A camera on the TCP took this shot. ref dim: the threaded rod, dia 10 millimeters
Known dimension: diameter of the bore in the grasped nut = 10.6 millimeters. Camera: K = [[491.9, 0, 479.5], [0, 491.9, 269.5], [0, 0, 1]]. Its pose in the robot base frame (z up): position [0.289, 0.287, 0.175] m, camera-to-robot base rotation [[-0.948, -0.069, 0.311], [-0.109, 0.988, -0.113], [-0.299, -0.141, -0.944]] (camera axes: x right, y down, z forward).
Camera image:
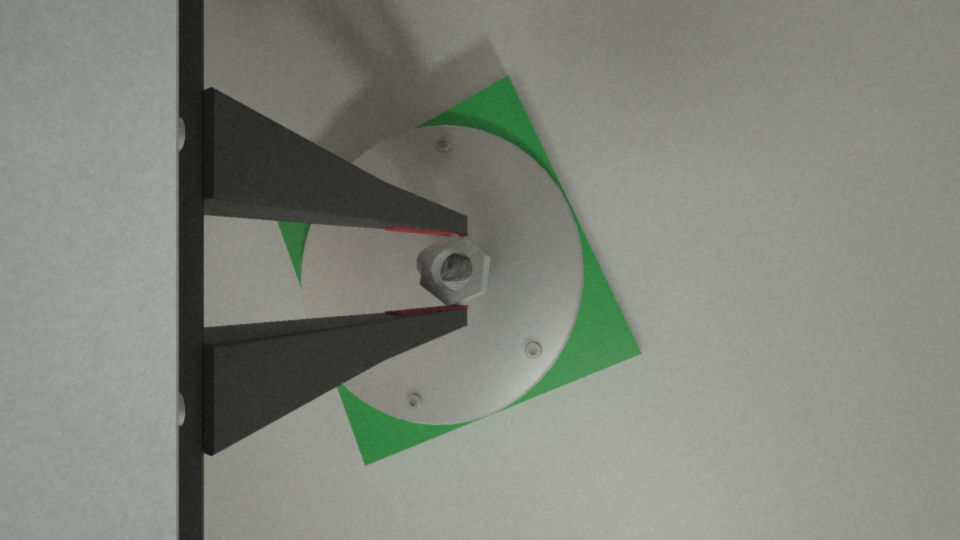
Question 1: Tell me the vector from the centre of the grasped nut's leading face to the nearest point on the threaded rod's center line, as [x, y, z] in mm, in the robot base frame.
[10.8, -2.1, 0.6]
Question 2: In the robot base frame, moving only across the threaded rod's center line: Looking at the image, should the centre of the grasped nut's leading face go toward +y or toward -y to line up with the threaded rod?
-y
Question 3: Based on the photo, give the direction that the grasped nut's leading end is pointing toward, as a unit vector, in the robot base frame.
[0.12, -0.08, -0.99]
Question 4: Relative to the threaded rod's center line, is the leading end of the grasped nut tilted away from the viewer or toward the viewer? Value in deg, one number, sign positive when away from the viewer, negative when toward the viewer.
5
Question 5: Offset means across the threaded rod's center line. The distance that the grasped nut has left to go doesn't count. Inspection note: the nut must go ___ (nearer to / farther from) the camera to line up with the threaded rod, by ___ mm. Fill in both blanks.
Farther from, 11 mm
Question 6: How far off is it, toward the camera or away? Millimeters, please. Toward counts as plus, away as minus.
+11 mm
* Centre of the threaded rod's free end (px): [431, 262]
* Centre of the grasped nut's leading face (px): [459, 271]
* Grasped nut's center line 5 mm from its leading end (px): [455, 270]
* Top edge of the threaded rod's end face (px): [434, 246]
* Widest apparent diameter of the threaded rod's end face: 33 px
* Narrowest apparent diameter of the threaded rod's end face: 31 px
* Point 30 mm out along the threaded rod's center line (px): [383, 252]
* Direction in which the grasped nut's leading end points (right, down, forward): [0.19, 0.06, 0.98]
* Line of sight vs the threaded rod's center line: 22°
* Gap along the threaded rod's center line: 0.006 m
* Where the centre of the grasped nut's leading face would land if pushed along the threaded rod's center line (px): [466, 273]
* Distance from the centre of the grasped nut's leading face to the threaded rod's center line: 0.011 m
